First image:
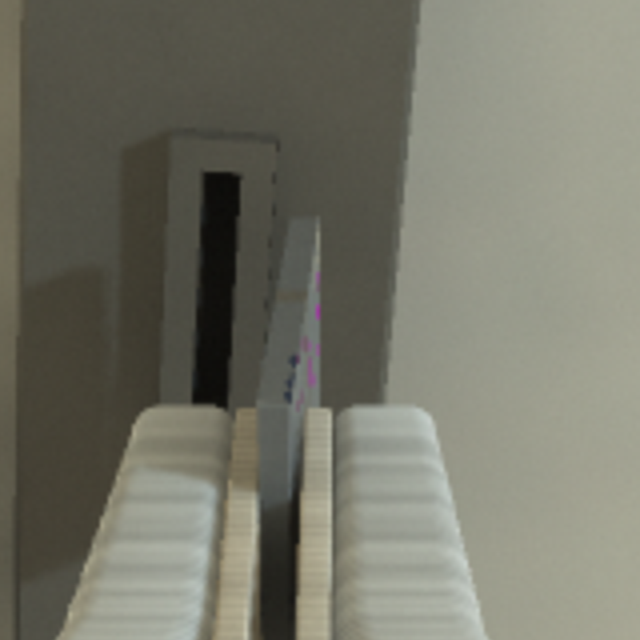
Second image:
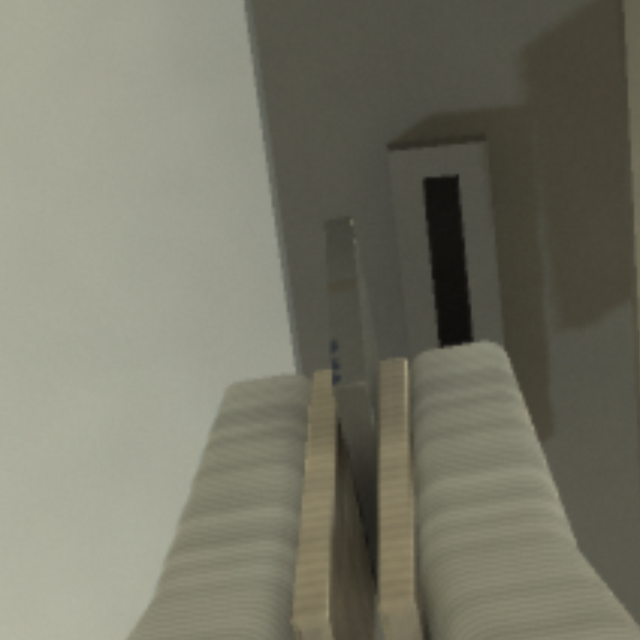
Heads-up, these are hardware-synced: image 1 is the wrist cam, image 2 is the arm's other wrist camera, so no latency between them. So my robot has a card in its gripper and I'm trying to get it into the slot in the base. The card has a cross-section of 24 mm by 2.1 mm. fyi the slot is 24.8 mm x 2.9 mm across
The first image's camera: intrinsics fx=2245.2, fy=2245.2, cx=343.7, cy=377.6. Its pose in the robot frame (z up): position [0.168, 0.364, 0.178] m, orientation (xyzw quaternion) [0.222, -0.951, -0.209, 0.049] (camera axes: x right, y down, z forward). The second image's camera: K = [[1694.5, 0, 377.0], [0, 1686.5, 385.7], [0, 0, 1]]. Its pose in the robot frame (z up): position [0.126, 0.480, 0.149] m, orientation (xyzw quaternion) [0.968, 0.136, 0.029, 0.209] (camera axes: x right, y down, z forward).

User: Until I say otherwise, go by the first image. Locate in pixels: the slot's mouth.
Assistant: (214, 322)
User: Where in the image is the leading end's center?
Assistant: (306, 366)
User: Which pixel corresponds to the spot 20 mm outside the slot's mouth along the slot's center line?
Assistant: (199, 435)
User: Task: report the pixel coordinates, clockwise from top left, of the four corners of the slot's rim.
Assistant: (202, 170), (241, 173), (224, 465), (188, 462)
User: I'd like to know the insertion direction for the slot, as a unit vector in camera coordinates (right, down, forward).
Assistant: [0.00, -0.42, 0.91]
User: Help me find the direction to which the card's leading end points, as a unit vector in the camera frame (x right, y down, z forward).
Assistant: [0.04, -0.42, 0.91]
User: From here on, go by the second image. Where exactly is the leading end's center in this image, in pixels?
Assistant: (366, 357)
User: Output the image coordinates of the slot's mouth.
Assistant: (453, 318)
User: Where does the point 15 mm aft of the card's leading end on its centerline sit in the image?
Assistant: (374, 438)
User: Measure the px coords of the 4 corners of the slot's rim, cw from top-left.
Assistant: (422, 178), (458, 174), (483, 448), (449, 451)
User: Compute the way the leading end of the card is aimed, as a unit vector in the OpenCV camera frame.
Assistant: [-0.04, -0.41, 0.91]
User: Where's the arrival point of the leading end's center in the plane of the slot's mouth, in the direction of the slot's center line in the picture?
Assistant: (366, 325)
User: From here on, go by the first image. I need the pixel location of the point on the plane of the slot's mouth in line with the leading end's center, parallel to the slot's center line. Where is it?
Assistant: (307, 330)
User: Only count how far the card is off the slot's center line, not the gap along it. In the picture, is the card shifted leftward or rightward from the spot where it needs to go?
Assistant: It's shifted rightward.
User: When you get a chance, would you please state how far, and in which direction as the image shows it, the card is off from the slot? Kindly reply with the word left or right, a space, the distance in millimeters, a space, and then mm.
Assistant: right 7.3 mm
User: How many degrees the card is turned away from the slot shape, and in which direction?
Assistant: 4° counterclockwise
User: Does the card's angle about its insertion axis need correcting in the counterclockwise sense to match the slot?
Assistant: No.
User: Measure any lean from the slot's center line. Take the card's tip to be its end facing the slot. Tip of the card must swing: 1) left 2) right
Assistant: 1
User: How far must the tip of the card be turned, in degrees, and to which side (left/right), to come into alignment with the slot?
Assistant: 2 degrees, left
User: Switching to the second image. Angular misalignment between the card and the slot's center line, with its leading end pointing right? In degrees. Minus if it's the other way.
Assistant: -2
